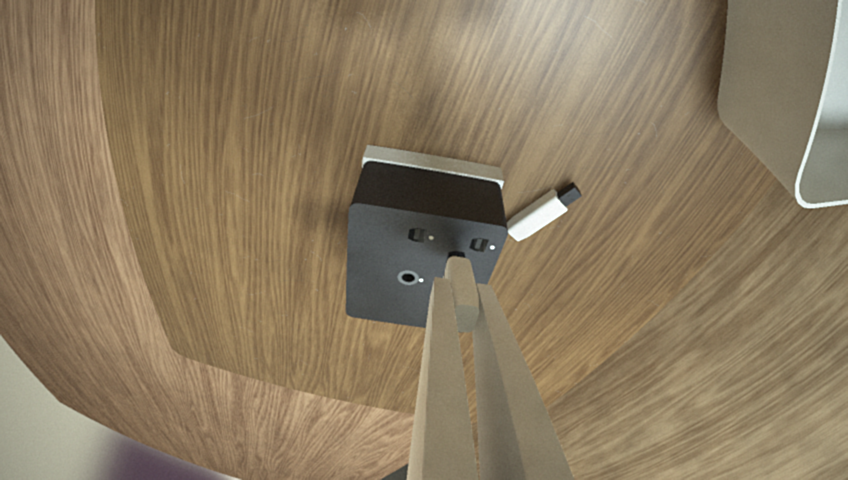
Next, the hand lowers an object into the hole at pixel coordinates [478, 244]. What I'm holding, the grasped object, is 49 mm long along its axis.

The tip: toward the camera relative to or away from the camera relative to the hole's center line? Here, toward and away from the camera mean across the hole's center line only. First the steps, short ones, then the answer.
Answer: Tip at (454, 258), hole at (478, 244)
Gap along the axis ≈ 4.4 mm
Pushed straight in, it lands at (454, 251)
Its miss has a component of 6.0 px away from the camera
Scale that way ≈ 1.52 px/mm
Offset = 6.0 / 1.52 = 3.9 mm
Answer: Away

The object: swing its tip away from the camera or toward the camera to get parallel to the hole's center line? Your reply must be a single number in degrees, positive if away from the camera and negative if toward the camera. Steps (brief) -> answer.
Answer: If it were straight, the object would be seen about 45° from end-on
It's seen about 27° from end-on
Its tail end leans 45 - 27 = 18° toward the camera, so its tip points away from the camera
Answer: -18

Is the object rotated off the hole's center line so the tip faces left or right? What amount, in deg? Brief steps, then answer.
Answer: Tip at (454, 258)
30 mm back along its center line: (460, 291)
If it were straight, that would be at (455, 308)
The difference has a component of 6.2 px right
At about 2.42 px/mm, that's 6.2 / 2.42 = 2.6 mm
Its tail end leans asin(2.6 / 30) = 5° that way, so its tip points left
Answer: Left, 5°

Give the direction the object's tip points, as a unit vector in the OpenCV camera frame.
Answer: [-0.02, -0.42, 0.91]

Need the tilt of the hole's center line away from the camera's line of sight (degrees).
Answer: 43°

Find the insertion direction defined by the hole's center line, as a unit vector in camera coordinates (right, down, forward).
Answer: [0.04, -0.68, 0.73]

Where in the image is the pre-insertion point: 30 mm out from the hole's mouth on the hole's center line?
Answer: (481, 293)

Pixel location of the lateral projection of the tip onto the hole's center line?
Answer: (479, 251)

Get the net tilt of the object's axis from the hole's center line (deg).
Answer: 18°
